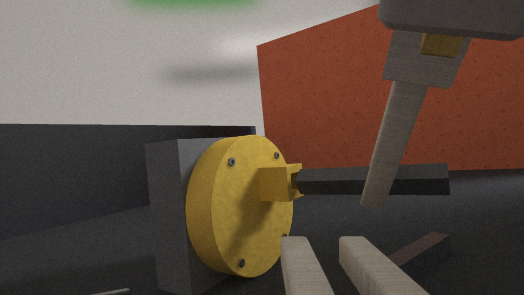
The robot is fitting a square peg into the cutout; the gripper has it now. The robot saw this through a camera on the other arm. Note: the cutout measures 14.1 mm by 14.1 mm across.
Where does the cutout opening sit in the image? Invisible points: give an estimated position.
x=295, y=181

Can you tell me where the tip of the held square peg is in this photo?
x=300, y=181

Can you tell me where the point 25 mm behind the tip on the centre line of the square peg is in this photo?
x=331, y=181

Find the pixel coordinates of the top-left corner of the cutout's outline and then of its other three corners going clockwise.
x=290, y=173, x=299, y=171, x=300, y=189, x=292, y=192

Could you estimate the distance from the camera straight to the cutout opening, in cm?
23.0 cm

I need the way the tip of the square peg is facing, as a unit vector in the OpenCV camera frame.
[-0.84, 0.08, 0.53]

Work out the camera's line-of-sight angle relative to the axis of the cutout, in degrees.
62

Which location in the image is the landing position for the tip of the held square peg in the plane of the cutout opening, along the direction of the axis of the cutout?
x=295, y=181

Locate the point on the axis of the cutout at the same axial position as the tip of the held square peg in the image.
x=300, y=181

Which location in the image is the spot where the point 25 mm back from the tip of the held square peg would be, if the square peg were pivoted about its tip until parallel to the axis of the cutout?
x=331, y=181

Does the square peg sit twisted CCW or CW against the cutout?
It sits twisted 35° CCW.

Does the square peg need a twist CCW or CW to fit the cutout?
It needs a 35° twist CW.

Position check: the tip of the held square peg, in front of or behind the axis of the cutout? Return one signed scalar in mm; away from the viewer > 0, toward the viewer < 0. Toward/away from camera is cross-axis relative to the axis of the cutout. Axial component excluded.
-0.1

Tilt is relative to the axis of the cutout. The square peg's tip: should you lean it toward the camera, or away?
away

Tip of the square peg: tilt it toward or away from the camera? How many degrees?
Away, 2°

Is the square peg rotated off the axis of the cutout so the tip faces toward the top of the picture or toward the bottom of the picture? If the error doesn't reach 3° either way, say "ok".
ok
